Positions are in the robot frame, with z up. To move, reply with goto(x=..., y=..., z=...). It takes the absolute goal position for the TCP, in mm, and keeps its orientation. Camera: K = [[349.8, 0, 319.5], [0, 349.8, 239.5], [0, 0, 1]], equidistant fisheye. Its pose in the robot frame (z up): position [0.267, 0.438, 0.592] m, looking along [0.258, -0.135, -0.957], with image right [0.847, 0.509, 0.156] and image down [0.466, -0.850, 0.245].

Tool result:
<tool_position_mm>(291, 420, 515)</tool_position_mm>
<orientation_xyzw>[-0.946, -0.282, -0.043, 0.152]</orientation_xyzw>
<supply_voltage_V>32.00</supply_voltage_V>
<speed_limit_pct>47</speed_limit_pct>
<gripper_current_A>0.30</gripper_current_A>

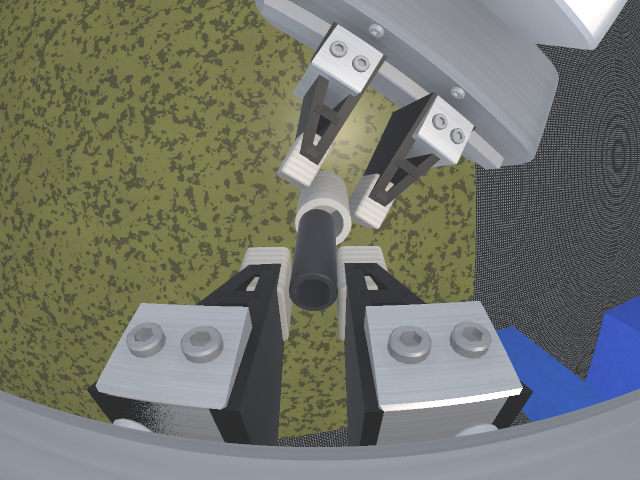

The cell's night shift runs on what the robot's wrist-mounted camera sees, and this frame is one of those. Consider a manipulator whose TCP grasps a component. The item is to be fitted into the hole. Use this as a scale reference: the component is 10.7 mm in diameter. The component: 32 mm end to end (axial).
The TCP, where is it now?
(291, 420, 515)
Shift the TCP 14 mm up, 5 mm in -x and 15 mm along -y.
goto(x=286, y=405, z=529)
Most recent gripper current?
0.30 A
